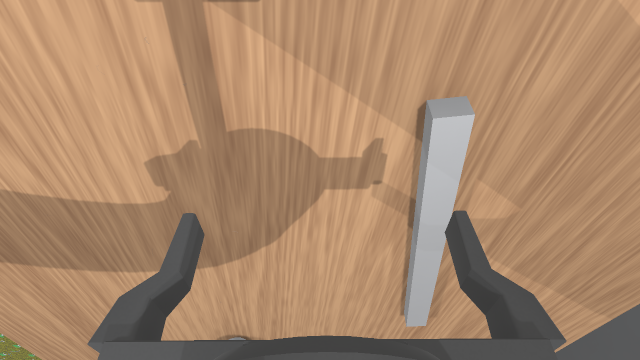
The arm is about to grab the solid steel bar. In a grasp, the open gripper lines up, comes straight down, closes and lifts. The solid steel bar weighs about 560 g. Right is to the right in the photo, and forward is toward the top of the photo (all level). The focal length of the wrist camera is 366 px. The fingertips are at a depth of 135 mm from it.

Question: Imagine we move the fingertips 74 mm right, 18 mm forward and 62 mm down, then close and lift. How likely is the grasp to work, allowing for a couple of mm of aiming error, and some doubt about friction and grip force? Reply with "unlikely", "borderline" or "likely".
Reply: unlikely

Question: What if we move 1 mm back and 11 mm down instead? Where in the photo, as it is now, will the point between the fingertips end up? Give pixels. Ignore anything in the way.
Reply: [323, 201]

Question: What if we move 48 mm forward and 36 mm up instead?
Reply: [327, 231]

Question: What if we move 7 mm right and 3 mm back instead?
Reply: [343, 228]

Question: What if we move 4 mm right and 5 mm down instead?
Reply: [335, 212]

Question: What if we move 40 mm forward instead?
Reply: [325, 143]
